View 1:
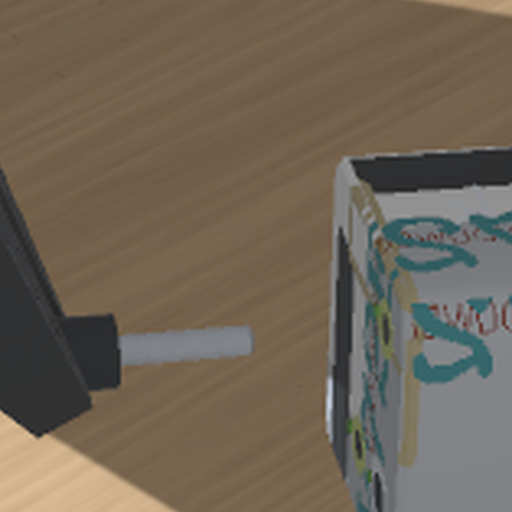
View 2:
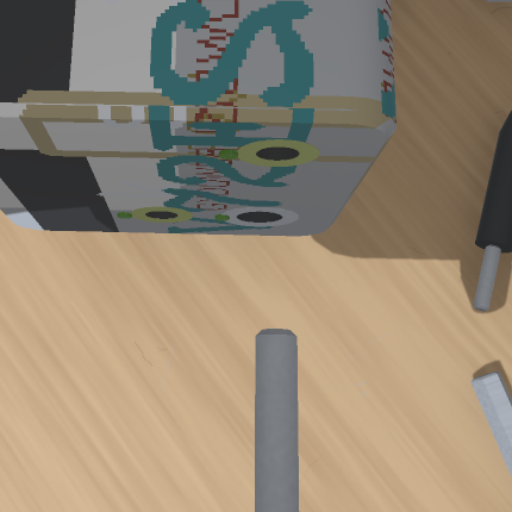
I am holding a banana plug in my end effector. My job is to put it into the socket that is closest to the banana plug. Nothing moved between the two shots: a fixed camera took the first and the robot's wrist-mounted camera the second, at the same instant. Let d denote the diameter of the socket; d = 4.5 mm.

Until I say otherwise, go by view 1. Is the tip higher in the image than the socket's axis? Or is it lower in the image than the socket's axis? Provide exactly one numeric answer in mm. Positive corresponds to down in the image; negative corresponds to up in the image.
-0.1
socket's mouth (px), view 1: [385, 329]
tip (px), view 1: [252, 339]
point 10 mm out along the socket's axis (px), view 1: [312, 335]
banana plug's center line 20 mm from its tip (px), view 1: [99, 352]
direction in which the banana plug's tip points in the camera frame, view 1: [0.94, -0.06, 0.35]
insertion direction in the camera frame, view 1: [0.94, -0.06, 0.35]
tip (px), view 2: [276, 330]
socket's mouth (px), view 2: [277, 153]
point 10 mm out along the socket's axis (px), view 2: [278, 249]
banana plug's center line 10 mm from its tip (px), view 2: [276, 439]
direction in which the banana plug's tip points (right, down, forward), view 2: [0.03, -0.96, 0.28]
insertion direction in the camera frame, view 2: [0.03, -0.96, 0.28]
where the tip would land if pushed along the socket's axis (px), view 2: [275, 153]
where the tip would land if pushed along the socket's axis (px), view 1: [385, 328]
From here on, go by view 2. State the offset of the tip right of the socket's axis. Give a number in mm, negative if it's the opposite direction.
-0.2
